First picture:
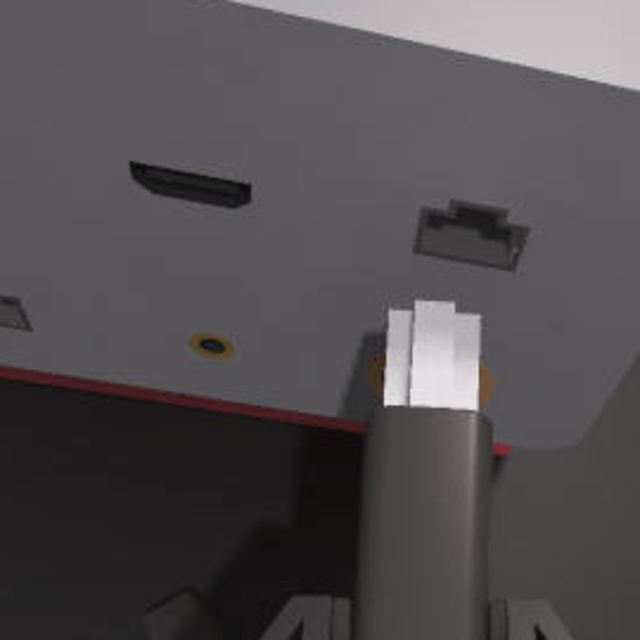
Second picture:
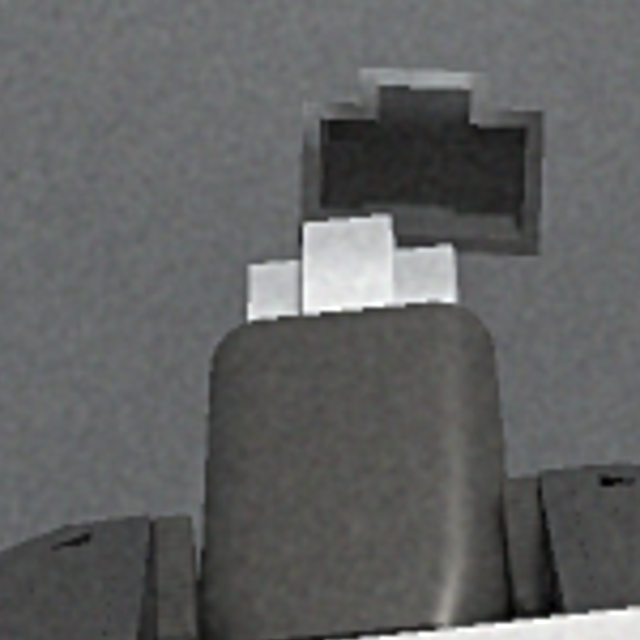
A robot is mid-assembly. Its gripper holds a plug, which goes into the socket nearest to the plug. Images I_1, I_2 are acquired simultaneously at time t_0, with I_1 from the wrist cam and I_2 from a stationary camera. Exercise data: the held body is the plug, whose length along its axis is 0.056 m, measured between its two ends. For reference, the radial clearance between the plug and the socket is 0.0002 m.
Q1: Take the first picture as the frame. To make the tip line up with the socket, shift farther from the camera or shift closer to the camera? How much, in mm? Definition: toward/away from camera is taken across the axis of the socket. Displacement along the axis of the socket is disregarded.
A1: 3.4 mm closer
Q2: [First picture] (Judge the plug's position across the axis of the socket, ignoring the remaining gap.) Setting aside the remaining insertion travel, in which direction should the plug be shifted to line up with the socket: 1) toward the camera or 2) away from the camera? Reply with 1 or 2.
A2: 1
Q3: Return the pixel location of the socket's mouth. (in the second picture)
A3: x=421, y=178
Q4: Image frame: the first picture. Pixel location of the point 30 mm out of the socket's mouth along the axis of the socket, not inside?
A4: x=452, y=449
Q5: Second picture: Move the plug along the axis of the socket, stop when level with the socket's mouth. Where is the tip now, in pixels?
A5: x=364, y=237
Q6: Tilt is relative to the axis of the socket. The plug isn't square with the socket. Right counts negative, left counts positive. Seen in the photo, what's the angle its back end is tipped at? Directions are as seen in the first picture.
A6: -2°
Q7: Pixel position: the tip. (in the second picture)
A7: x=357, y=307
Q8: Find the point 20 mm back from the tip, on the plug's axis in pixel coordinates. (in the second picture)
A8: x=357, y=442
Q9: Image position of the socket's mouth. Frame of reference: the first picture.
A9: x=470, y=240
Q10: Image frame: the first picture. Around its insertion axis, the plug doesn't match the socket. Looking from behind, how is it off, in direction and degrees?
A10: Counter-clockwise by 8°
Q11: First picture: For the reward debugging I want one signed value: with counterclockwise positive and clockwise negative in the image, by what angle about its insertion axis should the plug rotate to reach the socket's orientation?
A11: -8°
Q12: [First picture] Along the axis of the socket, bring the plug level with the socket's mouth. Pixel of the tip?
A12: x=441, y=254
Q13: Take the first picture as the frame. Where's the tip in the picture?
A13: x=434, y=326
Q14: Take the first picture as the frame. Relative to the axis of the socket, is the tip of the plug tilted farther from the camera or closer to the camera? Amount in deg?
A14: 0 deg
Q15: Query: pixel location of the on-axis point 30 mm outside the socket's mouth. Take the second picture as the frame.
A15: x=404, y=376
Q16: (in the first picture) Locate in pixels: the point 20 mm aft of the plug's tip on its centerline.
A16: x=428, y=466
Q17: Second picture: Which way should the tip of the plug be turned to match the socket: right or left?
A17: Right
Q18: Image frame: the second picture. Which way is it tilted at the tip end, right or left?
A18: left
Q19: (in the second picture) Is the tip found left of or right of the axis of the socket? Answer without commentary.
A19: Left
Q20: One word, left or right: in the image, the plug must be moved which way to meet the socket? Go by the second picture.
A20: right
